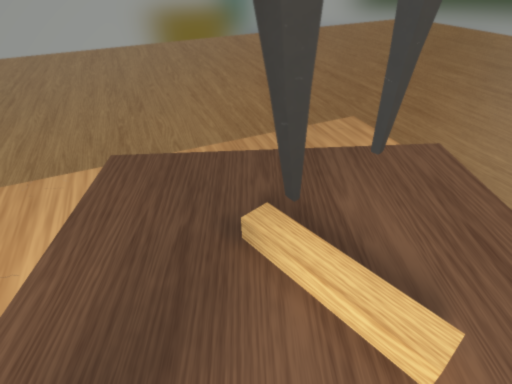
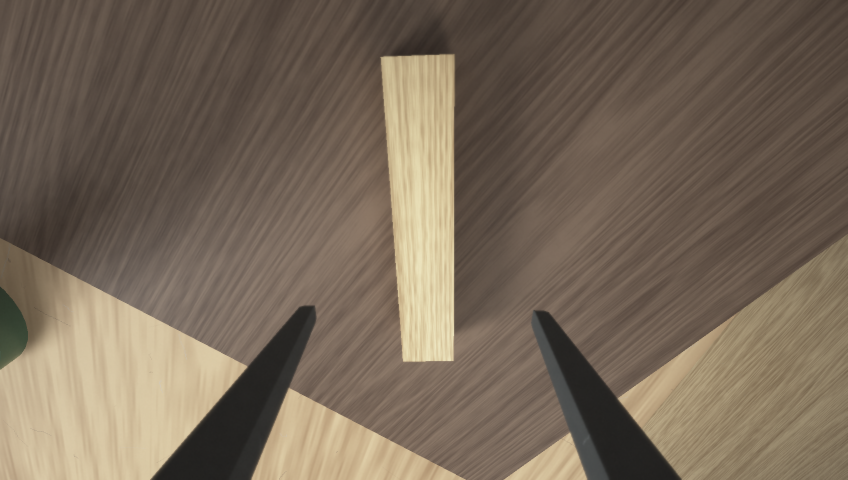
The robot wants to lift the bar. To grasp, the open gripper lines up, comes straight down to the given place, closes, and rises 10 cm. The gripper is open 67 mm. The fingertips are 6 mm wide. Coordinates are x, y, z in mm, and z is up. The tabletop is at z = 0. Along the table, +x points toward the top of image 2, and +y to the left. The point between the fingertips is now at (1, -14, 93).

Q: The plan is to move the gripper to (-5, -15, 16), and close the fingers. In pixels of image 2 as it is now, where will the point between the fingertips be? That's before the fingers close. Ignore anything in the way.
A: (428, 230)

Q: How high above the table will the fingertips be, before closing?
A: 16 mm

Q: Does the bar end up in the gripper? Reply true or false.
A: true

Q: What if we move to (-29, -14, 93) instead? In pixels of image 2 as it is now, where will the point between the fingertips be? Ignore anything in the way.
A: (423, 385)

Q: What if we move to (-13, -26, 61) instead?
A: (454, 294)

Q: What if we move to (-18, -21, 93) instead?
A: (446, 362)
